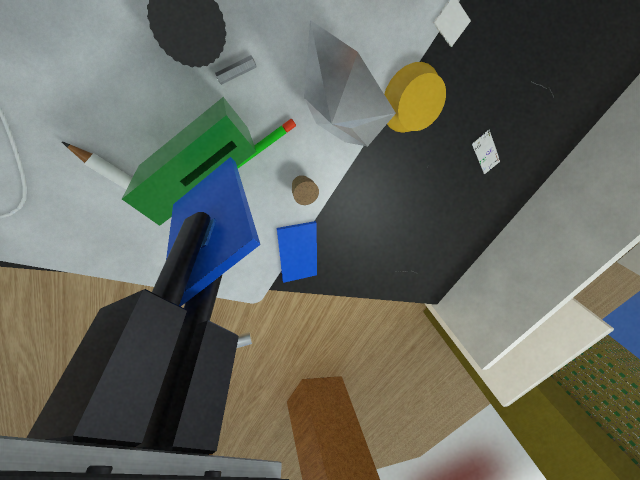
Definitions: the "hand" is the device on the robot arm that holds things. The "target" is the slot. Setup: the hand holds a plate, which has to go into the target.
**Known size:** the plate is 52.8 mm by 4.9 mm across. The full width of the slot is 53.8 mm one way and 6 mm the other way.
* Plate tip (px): (204, 183)
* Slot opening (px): (208, 164)
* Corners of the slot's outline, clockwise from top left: (179, 181), (231, 140), (237, 146), (185, 186)
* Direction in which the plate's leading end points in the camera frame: [-0.33, -0.57, 0.75]
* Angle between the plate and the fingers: 22°
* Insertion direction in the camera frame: [-0.29, -0.58, 0.76]
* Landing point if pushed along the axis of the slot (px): (205, 163)
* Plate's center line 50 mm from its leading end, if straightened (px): (202, 222)

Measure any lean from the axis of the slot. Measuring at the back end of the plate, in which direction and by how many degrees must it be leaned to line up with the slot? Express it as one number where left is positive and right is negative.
+2°

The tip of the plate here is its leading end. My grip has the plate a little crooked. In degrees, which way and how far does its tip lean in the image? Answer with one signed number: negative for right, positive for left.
2°

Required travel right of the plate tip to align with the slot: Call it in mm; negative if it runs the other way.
2.3

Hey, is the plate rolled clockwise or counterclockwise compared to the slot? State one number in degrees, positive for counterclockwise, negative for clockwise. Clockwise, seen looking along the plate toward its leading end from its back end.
1
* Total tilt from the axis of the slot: 3°
